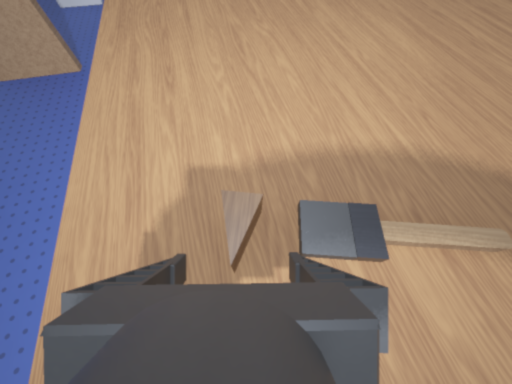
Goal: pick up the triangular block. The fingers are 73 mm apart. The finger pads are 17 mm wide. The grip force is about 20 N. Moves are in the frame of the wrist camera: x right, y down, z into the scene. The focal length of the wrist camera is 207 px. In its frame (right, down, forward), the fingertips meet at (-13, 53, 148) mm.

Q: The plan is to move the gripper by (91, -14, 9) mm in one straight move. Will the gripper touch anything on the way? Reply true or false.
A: true
